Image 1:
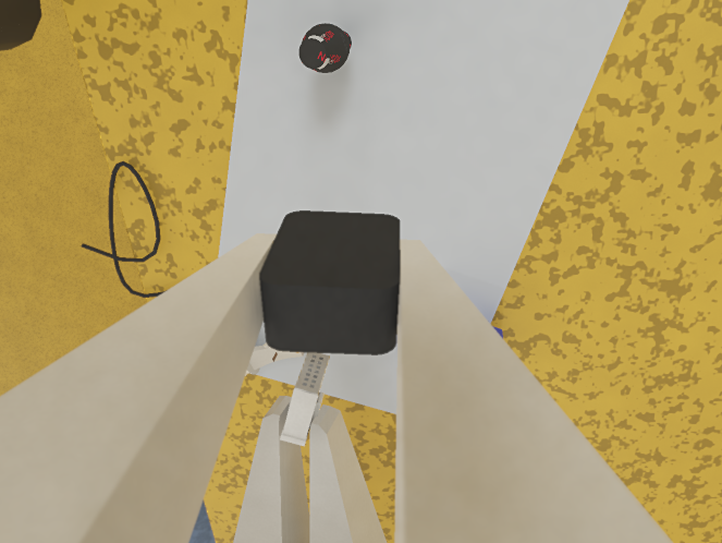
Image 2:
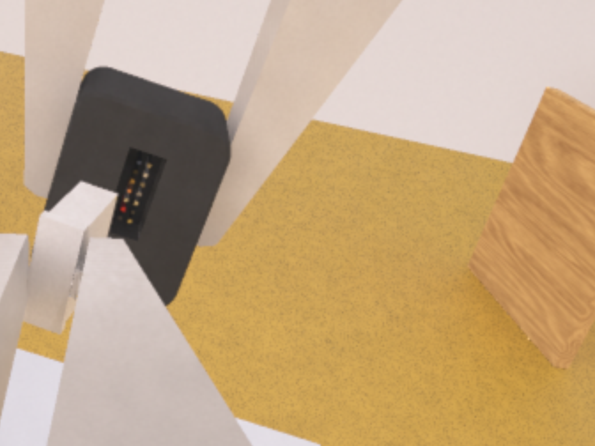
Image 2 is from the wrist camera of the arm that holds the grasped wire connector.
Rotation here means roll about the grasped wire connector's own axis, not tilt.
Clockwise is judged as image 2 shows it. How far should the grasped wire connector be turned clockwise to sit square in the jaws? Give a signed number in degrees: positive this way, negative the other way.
-12
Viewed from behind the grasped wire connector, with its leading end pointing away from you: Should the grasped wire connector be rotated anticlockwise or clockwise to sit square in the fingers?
anticlockwise
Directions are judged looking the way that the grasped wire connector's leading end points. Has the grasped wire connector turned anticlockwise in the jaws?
no
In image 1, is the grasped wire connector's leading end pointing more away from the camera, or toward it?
toward
